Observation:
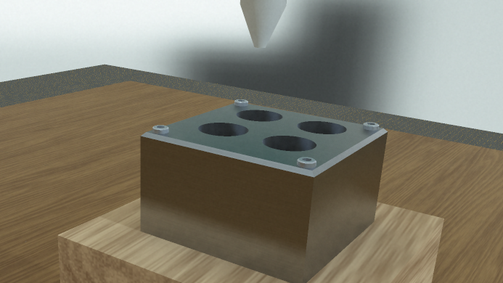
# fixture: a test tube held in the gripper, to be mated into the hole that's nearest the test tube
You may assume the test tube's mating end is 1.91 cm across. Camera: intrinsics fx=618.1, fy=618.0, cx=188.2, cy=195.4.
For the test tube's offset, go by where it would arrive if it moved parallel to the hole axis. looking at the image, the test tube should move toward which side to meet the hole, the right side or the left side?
the right side
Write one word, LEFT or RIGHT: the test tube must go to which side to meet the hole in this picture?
RIGHT
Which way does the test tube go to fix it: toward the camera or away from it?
Toward the camera, 4.8 mm.
